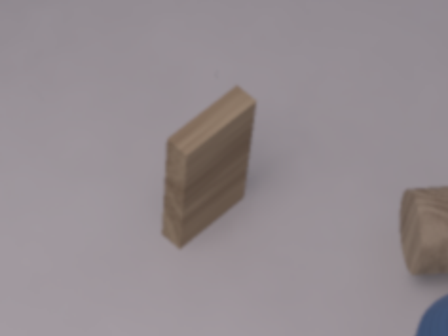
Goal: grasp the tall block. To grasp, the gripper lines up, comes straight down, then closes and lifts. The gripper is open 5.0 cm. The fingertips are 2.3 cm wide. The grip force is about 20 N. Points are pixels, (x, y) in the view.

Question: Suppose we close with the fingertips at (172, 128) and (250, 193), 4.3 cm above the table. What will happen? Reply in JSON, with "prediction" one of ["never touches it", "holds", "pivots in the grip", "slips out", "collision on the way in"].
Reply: {"prediction": "holds"}
